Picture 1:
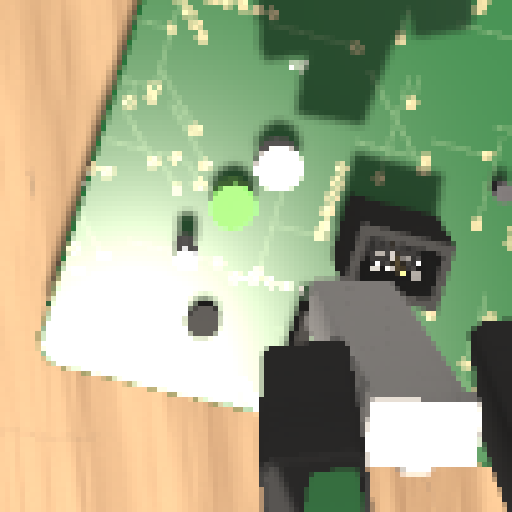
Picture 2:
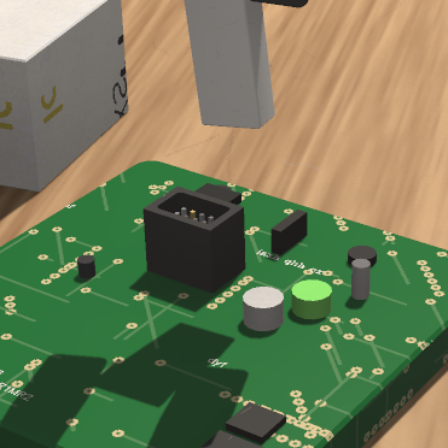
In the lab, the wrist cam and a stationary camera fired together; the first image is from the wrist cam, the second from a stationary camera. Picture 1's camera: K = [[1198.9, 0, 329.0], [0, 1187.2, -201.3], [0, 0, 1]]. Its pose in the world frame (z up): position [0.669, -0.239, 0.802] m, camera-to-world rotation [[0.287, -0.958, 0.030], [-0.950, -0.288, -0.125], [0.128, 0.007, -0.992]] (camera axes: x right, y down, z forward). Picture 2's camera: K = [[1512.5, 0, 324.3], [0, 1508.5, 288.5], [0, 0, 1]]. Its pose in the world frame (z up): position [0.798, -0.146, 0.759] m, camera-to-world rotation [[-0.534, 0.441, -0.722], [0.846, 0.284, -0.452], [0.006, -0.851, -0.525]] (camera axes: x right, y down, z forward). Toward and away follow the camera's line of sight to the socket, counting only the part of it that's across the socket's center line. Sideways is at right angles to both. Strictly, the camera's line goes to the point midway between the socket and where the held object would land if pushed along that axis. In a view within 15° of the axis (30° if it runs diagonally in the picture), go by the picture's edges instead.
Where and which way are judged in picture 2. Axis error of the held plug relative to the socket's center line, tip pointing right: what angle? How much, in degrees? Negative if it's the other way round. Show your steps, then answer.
Tip at (238, 120)
10 mm back along its center line: (231, 63)
If it were straight, that would be at (237, 64)
The difference has a component of 5.9 px left
At about 6.14 px/mm, that's 5.9 / 6.14 = 1.0 mm
Its back end leans asin(1.0 / 10) = 6° that way, so its tip points right
Answer: 6

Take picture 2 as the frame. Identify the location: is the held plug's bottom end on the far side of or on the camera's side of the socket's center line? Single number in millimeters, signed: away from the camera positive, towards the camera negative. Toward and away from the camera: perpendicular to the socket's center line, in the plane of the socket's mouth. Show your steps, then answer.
Picture 2: tip at (238, 120), socket at (193, 207)
Picture 1: tip at (350, 303), socket at (399, 268)
Let g be the gap along the axis, d the offset away from picture 2's camera, and s the offset to the right in picture 2
s ≈ 8.3 mm
In picture 2 it looks 14.2 mm out along the axis: 0.88 g + 0.48 d - 0.01 s = 14.2
In picture 1 it looks 1.1 mm out along the axis: 0.41 g + 0.91 d - 0.08 s = 1.1
Solving: g = 20.1 mm, d = -7.1 mm
Answer: -7.1

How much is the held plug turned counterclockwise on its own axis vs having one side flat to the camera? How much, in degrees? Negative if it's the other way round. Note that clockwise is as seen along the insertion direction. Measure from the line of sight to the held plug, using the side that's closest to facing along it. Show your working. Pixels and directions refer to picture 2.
Across its tip, its midline runs from (209, 118) to (268, 122)
Square to the camera, that would run from (205, 124) to (271, 116)
So it's rolled about 29° clockwise
Answer: -29

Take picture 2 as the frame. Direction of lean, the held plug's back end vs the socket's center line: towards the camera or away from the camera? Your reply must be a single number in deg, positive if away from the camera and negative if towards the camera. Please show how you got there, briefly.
If it were straight, the held plug would be seen about 65° from end-on
It's seen about 69° from end-on
Its back end leans 69 - 65 = 4° away from the camera, so its tip points towards the camera
Answer: 4

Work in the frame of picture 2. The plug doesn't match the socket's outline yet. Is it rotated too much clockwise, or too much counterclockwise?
It's rotated too much counterclockwise.

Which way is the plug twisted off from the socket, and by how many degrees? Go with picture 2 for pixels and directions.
Counterclockwise, 9°

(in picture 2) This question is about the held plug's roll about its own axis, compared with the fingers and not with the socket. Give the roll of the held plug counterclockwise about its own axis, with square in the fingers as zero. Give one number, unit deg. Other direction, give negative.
-14
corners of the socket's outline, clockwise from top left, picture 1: (368, 235), (444, 254), (430, 301), (354, 282)
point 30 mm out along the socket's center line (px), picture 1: (445, 366)
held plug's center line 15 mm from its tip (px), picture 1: (383, 362)
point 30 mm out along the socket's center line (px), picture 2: (186, 50)
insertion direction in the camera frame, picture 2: [-0.01, 0.85, 0.52]
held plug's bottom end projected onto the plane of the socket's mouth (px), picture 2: (241, 226)
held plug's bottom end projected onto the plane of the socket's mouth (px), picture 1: (329, 244)

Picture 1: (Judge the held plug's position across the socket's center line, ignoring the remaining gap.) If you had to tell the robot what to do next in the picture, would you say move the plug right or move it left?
I'd say move it right.
